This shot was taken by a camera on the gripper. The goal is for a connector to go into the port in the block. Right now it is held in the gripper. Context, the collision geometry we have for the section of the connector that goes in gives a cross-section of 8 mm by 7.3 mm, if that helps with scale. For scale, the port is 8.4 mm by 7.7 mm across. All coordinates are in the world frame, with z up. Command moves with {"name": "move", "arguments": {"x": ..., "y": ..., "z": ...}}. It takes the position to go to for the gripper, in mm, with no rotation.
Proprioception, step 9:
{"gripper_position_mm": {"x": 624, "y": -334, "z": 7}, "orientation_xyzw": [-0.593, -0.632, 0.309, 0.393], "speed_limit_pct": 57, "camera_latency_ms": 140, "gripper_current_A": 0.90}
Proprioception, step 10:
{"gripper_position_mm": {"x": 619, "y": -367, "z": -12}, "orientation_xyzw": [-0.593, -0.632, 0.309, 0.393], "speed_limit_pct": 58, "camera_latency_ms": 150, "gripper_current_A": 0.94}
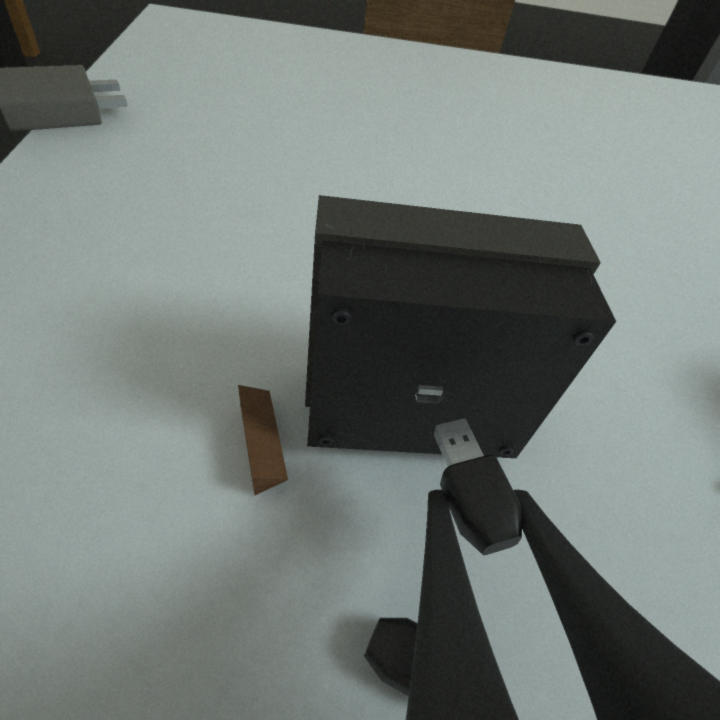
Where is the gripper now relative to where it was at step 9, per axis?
{"x": -5, "y": -33, "z": -19}
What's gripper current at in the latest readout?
0.94 A
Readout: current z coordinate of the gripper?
-12 mm
